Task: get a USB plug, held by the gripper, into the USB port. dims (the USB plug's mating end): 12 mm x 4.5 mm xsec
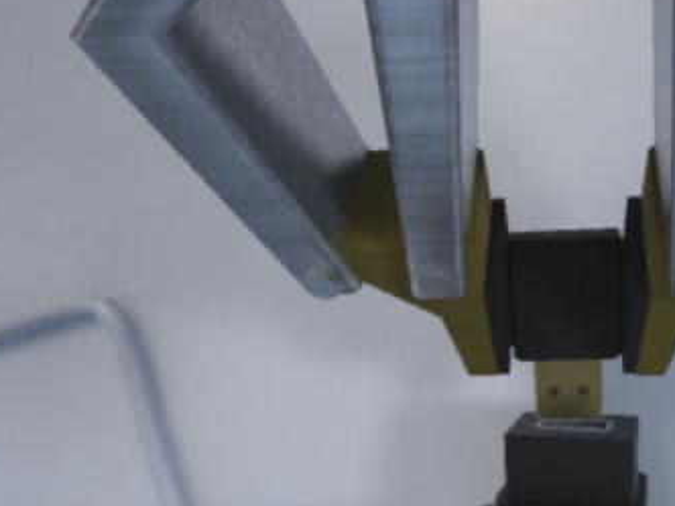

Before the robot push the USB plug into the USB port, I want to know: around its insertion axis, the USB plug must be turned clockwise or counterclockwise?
Clockwise

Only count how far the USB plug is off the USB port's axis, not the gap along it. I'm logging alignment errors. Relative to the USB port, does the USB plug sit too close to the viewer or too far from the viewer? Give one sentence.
It sits too close to the viewer.

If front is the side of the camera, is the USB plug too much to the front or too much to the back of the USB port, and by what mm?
Too much to the front, 5 mm.

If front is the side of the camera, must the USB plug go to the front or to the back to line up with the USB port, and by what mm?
To the back, 5 mm.

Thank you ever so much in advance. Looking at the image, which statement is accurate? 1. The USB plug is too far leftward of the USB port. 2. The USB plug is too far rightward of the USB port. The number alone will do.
1

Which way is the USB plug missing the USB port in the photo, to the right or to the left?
It's missing it to the left.

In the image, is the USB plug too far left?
Yes

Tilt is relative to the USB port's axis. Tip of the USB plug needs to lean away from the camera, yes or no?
No
